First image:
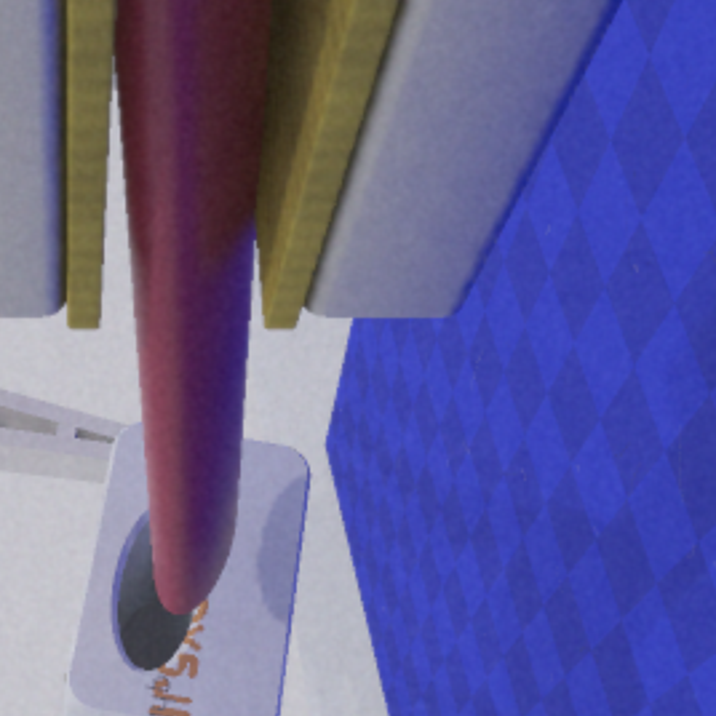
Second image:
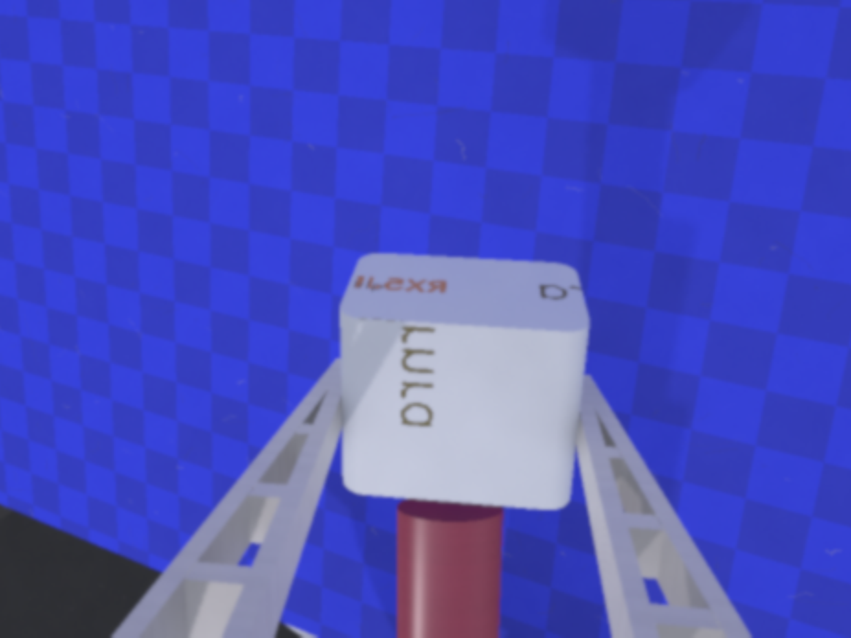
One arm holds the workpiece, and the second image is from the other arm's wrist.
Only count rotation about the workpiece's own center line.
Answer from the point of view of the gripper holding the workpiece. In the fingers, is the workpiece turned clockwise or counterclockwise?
clockwise
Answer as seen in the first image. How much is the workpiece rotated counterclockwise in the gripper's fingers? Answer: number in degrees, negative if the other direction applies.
-15
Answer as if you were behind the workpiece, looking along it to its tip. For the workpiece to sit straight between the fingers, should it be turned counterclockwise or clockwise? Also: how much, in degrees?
counterclockwise, 15°
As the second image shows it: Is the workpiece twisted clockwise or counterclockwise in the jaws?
counterclockwise
